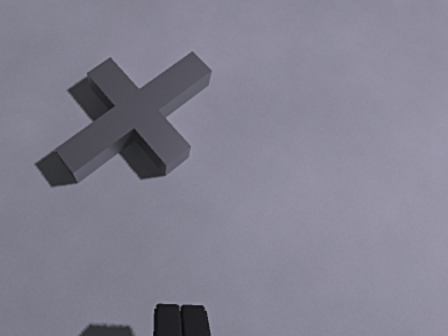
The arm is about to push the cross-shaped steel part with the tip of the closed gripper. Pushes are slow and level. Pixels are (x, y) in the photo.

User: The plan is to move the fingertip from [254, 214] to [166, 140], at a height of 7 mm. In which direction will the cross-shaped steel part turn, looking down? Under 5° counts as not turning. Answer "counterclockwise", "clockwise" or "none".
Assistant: none
